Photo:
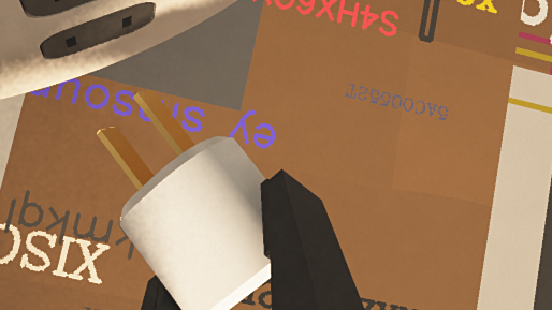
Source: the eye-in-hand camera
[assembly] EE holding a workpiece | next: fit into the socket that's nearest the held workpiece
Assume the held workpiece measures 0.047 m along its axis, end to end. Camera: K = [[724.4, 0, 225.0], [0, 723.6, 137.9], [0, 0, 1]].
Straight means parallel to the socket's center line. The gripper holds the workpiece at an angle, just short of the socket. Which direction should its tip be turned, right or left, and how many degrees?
Right, 14 degrees
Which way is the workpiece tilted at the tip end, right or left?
Left
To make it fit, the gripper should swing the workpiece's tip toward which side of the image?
Right
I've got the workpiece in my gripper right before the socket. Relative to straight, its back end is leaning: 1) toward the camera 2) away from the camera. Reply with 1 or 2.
1
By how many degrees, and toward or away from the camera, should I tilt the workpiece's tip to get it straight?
7 degrees, toward the camera.
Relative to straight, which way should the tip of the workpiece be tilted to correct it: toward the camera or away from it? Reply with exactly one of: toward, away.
toward
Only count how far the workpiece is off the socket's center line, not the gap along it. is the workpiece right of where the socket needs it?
no
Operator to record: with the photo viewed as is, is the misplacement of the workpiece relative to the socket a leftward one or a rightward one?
Leftward
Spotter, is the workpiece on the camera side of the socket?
No
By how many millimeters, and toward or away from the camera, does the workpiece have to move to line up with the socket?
2.6 mm toward the camera.
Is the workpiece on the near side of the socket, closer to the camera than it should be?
No
